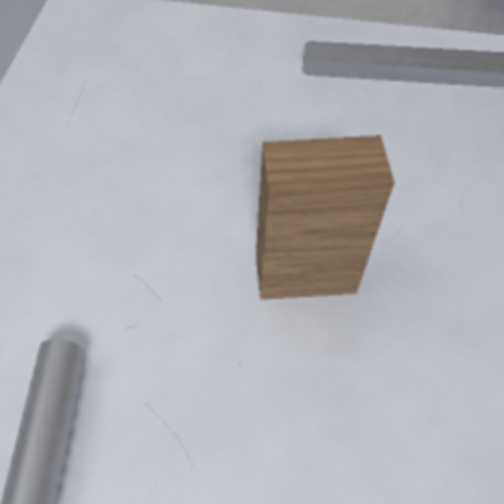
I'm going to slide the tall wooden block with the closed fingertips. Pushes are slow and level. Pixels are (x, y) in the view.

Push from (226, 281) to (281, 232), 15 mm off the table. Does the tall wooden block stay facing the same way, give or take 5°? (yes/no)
no
